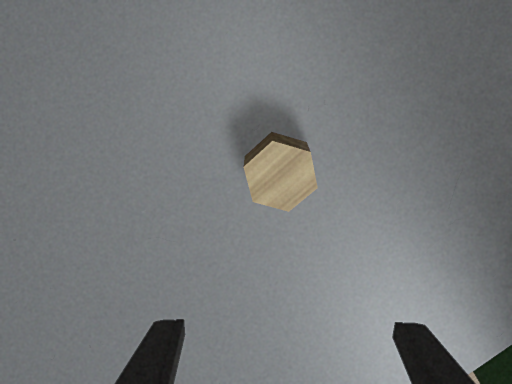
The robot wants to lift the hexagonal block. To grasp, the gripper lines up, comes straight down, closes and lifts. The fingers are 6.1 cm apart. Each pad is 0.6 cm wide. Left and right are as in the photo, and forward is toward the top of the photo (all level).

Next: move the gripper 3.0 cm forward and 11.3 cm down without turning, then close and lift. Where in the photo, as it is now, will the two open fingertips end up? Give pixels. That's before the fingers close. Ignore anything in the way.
[216, 129] and [334, 130]

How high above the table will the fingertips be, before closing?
0.7 cm

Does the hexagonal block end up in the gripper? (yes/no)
no

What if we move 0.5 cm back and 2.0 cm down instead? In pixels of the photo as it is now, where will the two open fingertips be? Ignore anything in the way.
[195, 296] and [373, 298]

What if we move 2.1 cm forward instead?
[179, 266] and [402, 269]

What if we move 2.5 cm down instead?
[197, 275] and [371, 277]

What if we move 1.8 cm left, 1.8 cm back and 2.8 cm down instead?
[152, 313] and [315, 315]
